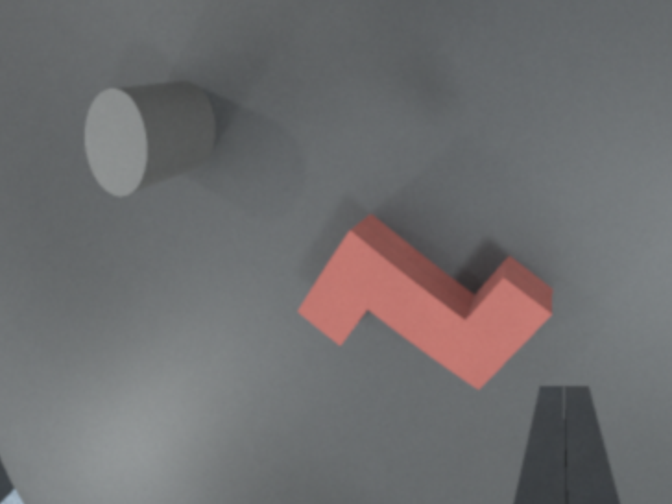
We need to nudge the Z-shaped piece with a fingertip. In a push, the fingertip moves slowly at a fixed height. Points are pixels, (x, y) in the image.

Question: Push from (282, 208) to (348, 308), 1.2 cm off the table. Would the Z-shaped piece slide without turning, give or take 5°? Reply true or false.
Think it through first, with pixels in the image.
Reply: In the image, it goes mostly down.
The center of mass is at (422, 302).
The push's line passes left of the center of mass.
Pushing down, left of the center of mass, turns it counterclockwise.
Answer: false
